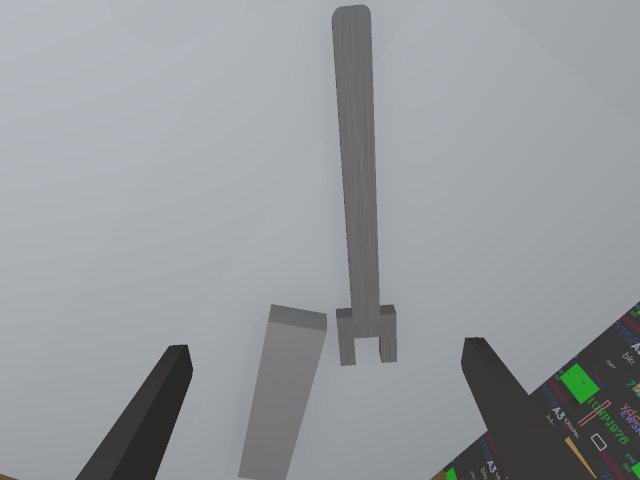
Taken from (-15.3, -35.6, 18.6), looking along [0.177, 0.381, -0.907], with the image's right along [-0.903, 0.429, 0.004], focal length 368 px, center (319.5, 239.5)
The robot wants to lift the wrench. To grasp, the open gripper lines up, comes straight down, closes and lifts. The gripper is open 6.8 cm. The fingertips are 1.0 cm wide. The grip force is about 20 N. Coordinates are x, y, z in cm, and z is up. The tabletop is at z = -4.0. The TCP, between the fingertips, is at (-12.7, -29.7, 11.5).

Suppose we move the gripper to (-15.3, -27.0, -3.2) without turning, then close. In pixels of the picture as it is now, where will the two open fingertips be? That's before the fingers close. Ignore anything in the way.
(323, 207) and (432, 204)

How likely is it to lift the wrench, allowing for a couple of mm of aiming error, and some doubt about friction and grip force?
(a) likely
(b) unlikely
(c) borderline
a

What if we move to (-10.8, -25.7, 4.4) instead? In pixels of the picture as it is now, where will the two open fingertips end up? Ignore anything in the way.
(250, 323) and (394, 319)

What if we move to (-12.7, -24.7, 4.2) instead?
(296, 322) and (438, 319)

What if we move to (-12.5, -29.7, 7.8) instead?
(219, 282) and (419, 277)

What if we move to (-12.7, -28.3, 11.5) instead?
(220, 394) and (477, 387)
